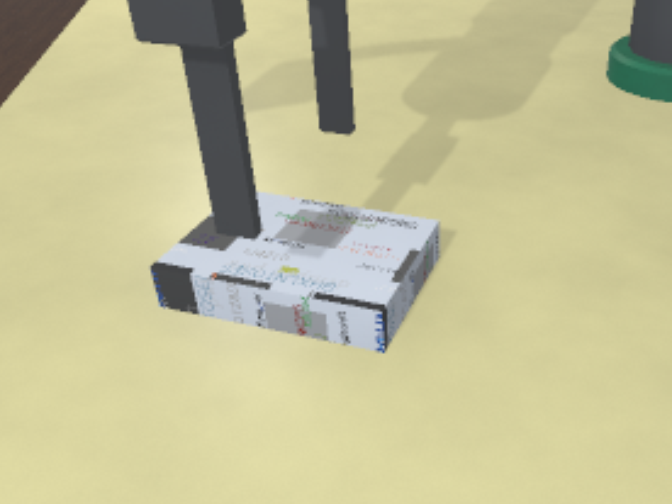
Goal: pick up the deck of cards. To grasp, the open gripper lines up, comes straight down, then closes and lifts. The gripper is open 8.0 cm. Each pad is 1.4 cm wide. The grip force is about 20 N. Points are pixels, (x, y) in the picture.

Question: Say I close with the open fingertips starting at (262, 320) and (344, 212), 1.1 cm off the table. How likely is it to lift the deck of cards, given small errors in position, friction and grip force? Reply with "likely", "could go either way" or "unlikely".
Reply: likely
